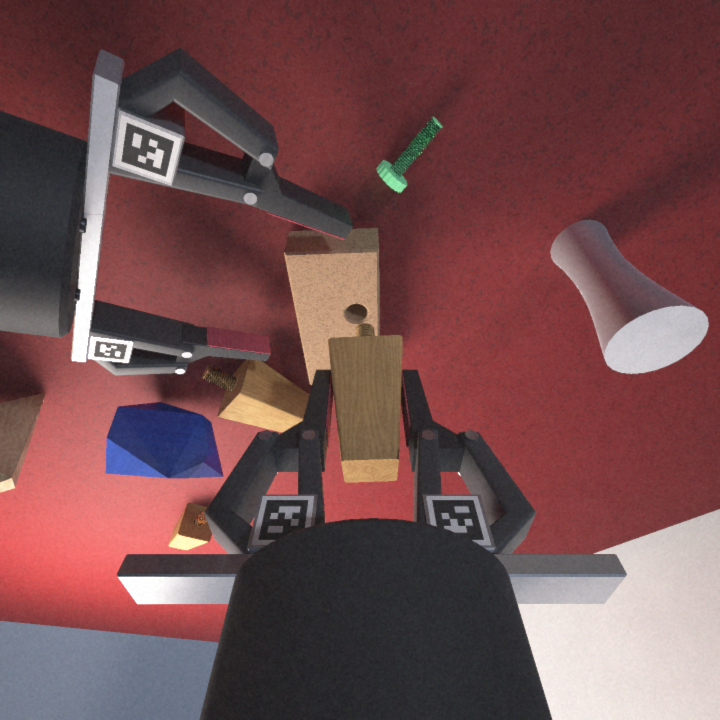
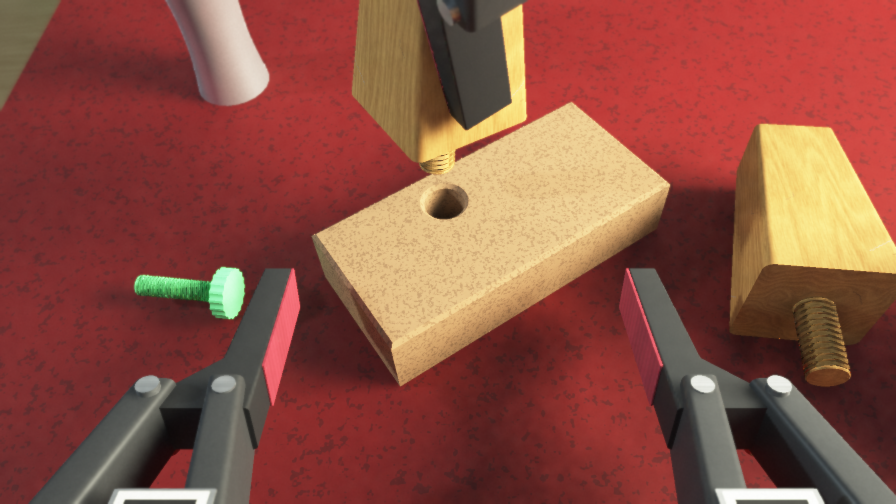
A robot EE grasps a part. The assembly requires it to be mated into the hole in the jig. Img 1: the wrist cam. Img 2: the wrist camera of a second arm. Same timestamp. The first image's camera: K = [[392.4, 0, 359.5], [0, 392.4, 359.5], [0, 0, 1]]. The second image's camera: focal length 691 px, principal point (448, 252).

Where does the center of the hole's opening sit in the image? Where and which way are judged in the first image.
(356, 313)
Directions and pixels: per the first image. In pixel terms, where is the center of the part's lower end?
(364, 329)
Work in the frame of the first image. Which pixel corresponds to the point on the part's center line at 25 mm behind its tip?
(366, 369)
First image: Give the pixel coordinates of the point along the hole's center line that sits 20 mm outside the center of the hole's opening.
(356, 339)
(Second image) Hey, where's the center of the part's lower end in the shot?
(436, 163)
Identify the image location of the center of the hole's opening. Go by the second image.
(444, 201)
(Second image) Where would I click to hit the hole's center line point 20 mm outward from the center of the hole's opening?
(439, 150)
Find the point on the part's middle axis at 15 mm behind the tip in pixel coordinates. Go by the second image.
(437, 118)
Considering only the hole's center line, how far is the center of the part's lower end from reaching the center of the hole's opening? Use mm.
11.3 mm
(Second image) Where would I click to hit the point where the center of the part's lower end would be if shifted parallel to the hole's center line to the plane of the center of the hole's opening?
(439, 191)
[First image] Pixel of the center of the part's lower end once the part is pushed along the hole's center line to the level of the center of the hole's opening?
(364, 315)
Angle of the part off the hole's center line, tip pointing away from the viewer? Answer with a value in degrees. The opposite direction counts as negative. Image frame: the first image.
-6
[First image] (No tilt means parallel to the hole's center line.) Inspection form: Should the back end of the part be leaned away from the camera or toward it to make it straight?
The back end should be leaned 6° toward the camera.
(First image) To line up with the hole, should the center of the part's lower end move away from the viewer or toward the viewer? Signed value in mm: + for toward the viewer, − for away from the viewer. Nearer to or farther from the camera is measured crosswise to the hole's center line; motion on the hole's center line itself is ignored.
0.8
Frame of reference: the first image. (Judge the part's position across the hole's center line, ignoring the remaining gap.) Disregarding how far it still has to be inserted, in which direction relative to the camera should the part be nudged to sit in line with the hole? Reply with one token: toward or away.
toward
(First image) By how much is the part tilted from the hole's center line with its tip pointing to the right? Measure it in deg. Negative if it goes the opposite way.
-1
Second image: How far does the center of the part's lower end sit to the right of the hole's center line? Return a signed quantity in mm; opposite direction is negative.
-1.2
